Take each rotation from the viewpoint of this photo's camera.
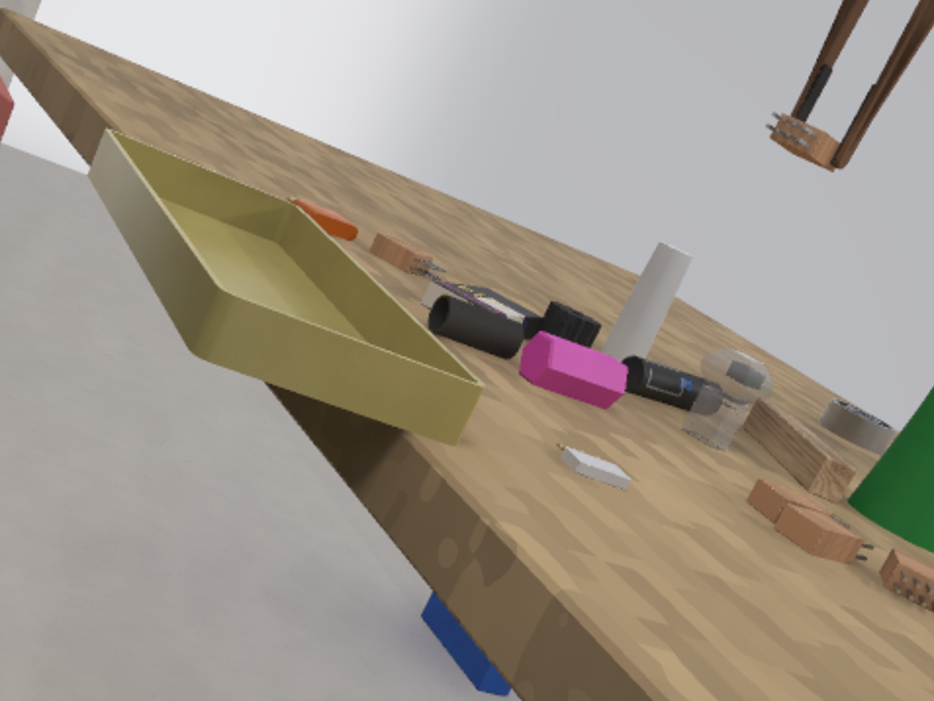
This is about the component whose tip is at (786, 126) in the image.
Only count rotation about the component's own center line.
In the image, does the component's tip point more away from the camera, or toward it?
toward
